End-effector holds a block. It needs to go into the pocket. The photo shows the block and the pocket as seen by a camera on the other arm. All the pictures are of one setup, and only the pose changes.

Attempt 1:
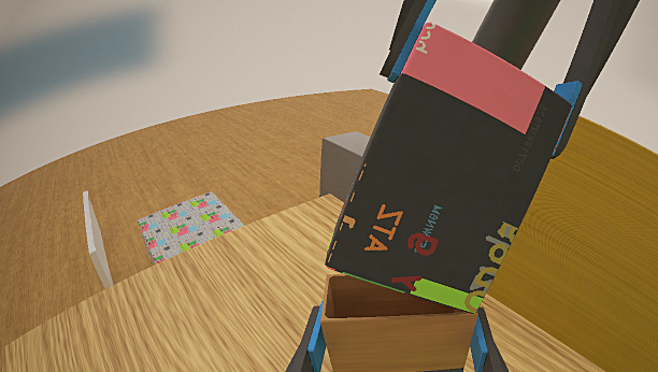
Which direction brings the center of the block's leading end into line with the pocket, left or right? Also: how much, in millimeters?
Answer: left, 1 mm

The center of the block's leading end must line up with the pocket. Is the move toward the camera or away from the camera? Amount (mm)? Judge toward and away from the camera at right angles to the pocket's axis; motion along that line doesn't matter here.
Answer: away, 7 mm

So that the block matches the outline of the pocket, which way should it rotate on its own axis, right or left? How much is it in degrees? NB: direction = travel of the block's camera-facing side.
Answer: 0°

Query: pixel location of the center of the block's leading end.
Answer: (400, 280)

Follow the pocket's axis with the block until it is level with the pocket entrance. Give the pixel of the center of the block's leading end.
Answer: (400, 308)

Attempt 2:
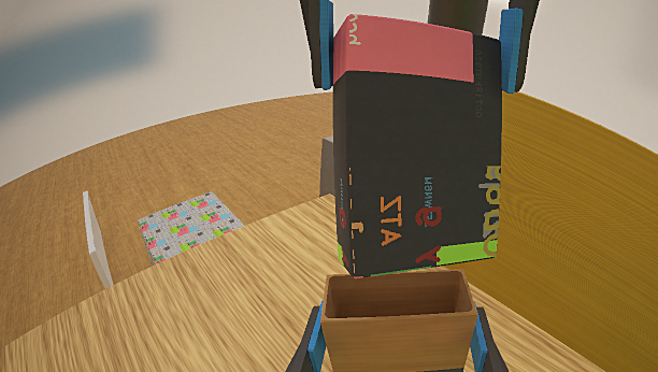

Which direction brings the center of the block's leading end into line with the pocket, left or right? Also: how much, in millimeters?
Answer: left, 7 mm

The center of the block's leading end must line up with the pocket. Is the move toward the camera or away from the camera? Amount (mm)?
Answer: away, 1 mm

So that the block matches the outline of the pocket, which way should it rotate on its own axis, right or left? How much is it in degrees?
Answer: left, 18°

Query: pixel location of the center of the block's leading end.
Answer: (418, 259)

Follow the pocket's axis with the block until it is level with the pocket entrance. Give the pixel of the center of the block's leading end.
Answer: (416, 295)

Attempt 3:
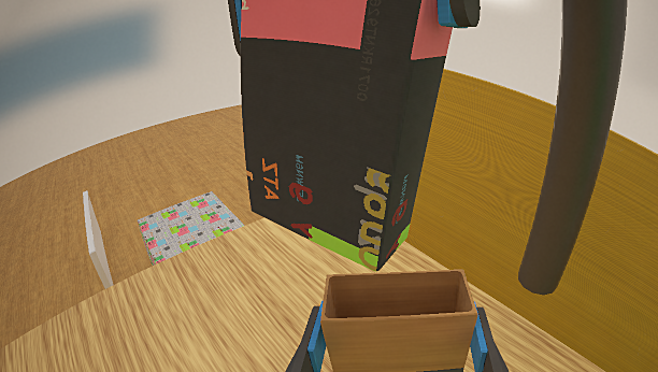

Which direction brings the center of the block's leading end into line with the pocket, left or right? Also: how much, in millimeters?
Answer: right, 22 mm

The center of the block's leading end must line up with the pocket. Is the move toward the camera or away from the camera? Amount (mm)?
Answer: toward, 5 mm

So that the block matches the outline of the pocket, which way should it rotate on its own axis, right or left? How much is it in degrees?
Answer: right, 30°

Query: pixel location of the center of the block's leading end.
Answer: (325, 223)

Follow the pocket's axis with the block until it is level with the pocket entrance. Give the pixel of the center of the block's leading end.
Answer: (335, 288)

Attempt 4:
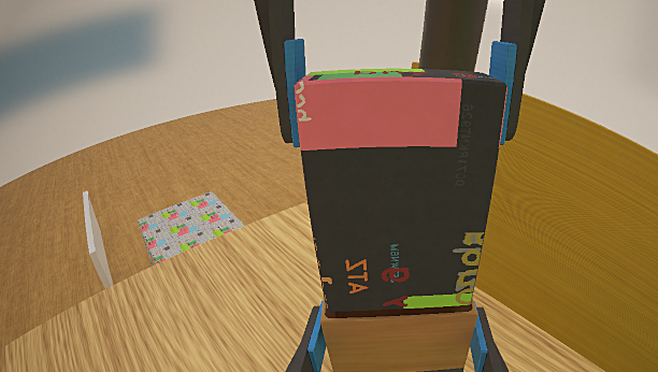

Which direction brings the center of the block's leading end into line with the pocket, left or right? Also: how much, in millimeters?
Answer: 0 mm

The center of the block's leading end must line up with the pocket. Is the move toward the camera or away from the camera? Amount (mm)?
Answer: 0 mm

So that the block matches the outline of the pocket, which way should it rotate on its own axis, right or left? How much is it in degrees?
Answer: 0°

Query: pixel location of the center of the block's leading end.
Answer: (397, 290)

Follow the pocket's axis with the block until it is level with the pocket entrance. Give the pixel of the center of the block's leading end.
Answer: (397, 293)

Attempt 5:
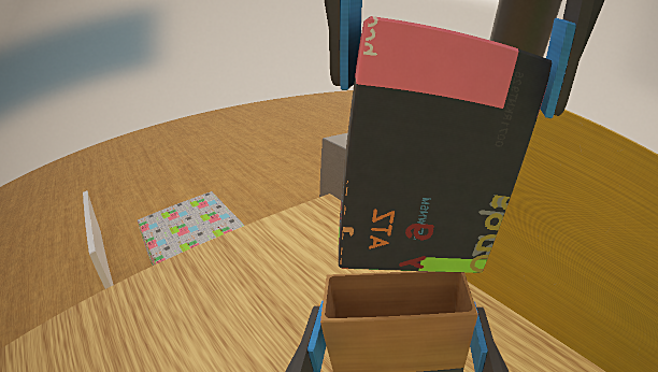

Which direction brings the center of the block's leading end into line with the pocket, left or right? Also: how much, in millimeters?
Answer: left, 4 mm

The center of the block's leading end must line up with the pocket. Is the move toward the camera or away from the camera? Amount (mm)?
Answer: toward, 6 mm

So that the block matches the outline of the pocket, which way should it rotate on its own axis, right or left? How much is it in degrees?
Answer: left, 4°

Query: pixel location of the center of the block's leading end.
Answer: (409, 254)

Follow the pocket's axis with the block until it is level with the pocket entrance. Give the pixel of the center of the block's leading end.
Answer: (408, 282)

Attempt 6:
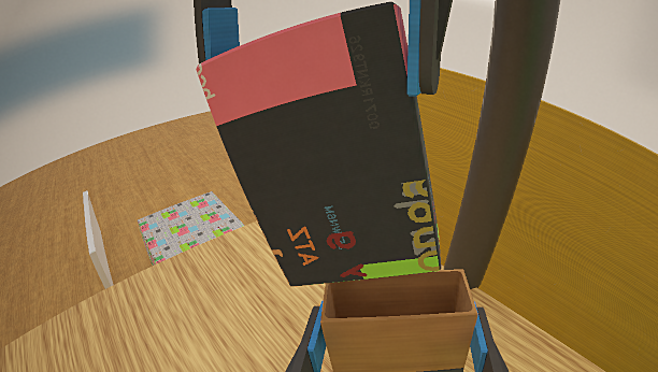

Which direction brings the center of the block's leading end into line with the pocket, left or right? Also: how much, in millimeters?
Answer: right, 11 mm

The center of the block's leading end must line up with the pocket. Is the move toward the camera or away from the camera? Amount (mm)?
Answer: 0 mm

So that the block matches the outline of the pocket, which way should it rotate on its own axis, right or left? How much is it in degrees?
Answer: right, 7°

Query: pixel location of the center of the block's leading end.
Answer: (364, 260)

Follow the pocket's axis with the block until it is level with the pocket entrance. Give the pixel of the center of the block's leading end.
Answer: (367, 294)
